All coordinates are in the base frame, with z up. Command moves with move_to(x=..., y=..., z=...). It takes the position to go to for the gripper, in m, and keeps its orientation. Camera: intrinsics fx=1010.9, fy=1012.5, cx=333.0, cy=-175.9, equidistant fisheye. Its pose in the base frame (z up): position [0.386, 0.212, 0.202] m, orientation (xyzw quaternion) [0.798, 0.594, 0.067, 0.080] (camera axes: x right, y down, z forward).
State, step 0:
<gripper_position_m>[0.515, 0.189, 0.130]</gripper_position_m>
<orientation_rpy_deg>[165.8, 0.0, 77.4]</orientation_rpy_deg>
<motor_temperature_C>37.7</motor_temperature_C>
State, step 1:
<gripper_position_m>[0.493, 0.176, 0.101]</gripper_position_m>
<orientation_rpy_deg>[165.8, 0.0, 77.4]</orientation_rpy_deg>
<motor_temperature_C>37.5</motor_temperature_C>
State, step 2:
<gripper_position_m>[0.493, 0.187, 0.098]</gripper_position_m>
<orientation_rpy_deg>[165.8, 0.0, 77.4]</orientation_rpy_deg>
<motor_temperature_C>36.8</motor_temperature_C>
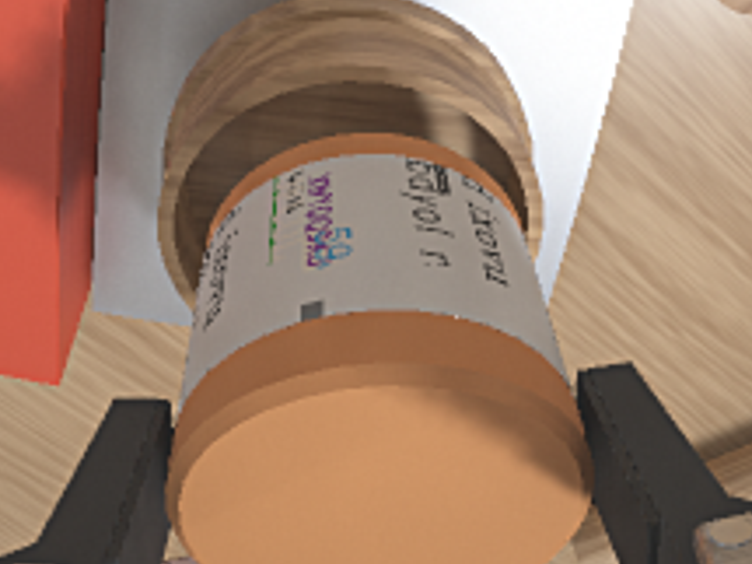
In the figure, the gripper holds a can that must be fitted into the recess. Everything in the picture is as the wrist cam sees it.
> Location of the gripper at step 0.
[0.515, 0.189, 0.130]

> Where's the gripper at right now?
[0.493, 0.187, 0.098]

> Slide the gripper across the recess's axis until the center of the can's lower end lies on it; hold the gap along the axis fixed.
move_to(x=0.492, y=0.185, z=0.098)

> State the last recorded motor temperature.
36.8 C
